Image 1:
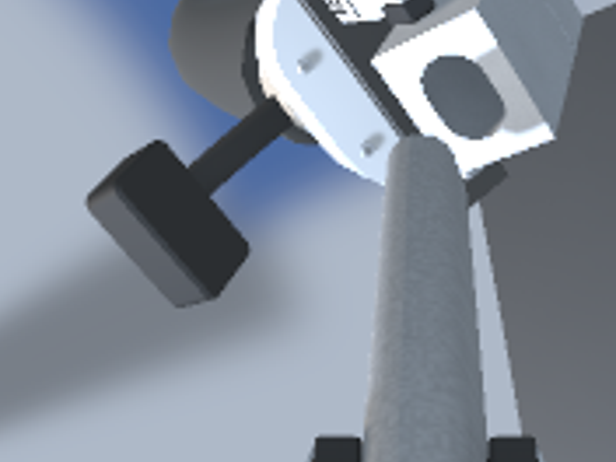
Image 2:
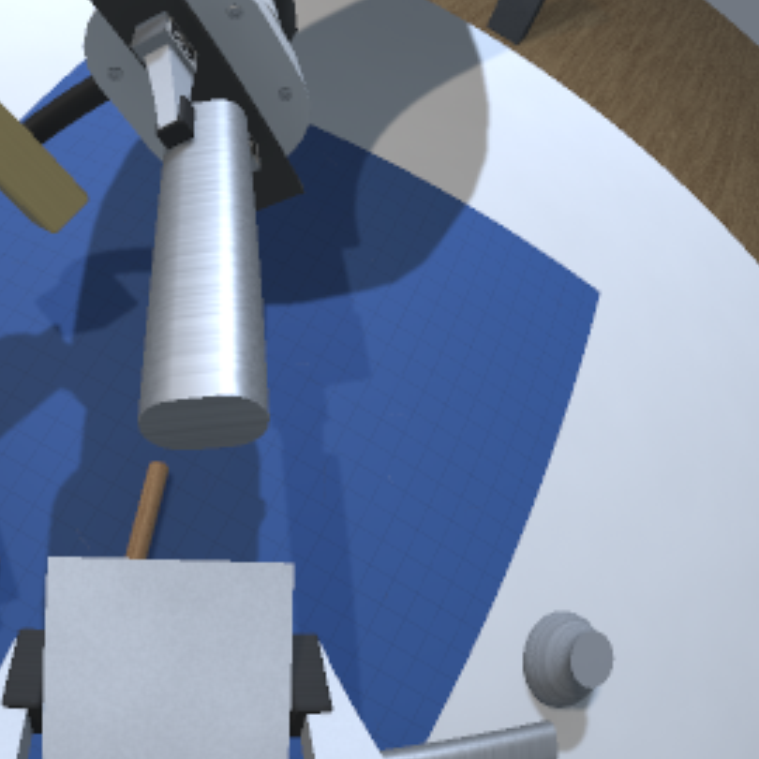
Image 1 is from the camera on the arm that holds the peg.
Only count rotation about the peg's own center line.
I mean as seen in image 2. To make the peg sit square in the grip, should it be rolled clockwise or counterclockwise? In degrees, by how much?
counterclockwise, 19°

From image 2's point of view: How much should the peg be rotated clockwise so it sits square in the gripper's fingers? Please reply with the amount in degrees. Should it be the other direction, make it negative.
-19

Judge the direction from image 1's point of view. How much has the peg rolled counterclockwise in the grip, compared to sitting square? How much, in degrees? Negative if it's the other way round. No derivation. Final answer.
19
